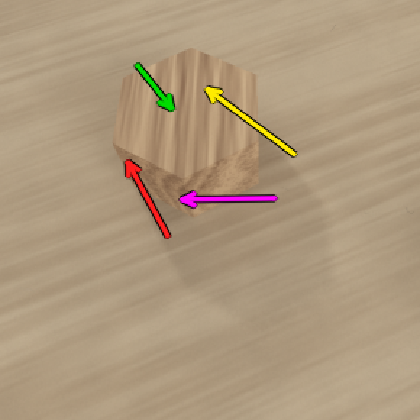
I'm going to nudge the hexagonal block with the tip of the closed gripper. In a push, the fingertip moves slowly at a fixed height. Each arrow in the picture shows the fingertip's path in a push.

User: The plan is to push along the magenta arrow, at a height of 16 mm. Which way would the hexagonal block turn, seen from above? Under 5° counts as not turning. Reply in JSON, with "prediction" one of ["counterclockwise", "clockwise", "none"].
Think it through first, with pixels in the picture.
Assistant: The push goes from (274, 198) to (182, 199).
In the picture, it goes mostly left.
The center of mass is at (192, 132).
The push's line passes below the center of mass.
Pushing left, below the center of mass, turns it clockwise.
Answer: {"prediction": "clockwise"}
